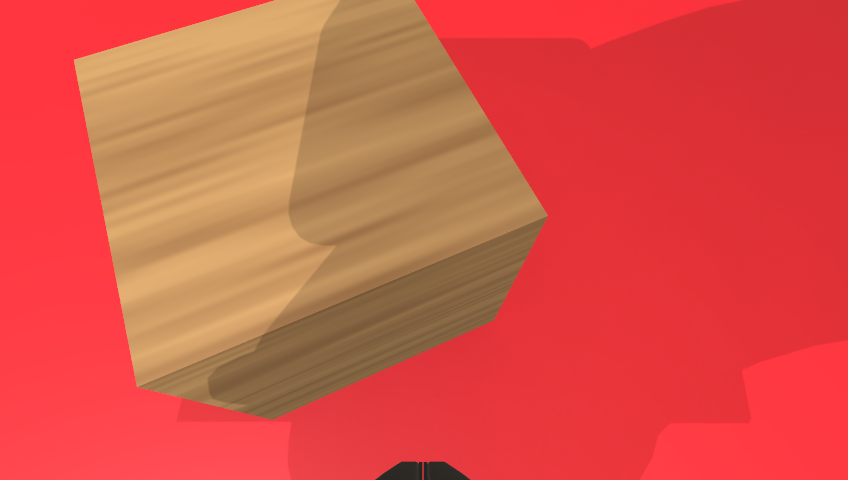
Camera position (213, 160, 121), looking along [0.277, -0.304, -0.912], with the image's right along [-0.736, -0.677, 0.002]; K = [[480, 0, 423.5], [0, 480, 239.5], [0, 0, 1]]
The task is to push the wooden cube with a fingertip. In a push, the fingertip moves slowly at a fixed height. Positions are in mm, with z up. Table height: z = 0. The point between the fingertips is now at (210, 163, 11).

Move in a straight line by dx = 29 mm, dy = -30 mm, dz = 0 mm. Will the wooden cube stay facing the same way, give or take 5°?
No

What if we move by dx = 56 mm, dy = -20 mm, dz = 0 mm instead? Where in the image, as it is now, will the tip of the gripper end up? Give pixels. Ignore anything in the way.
(313, 242)
